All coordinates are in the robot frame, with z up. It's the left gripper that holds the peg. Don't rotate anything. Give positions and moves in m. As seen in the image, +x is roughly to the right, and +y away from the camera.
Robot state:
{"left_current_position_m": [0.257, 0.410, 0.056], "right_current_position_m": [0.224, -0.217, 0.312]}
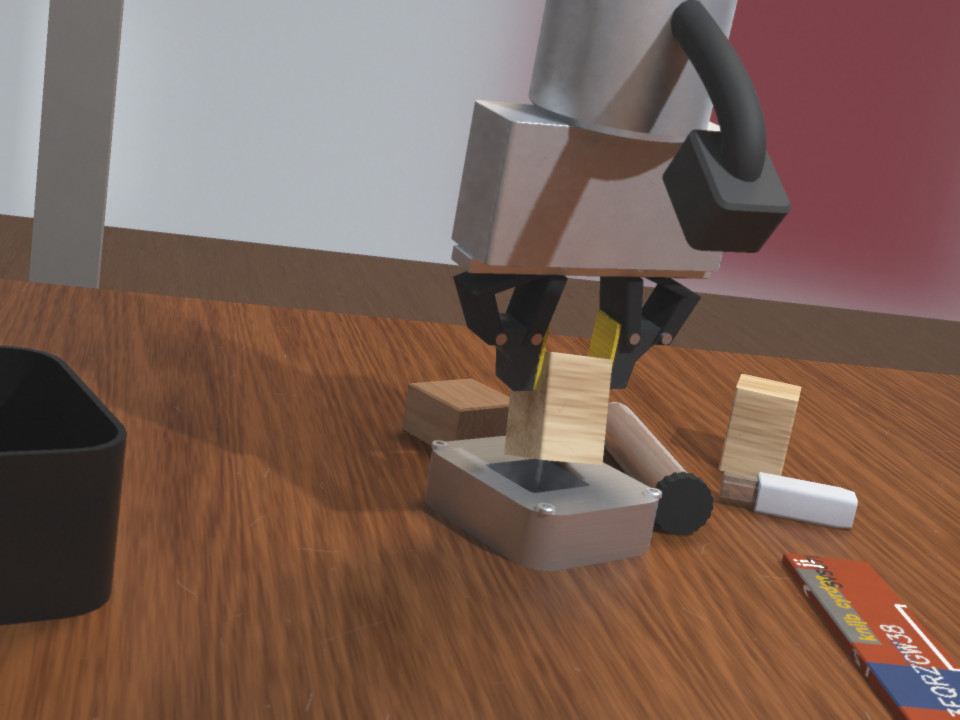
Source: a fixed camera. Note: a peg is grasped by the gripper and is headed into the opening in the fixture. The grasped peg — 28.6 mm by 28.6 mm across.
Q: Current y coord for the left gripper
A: 0.410

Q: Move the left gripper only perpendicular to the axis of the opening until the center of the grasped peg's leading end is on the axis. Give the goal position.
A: [0.252, 0.405, 0.056]
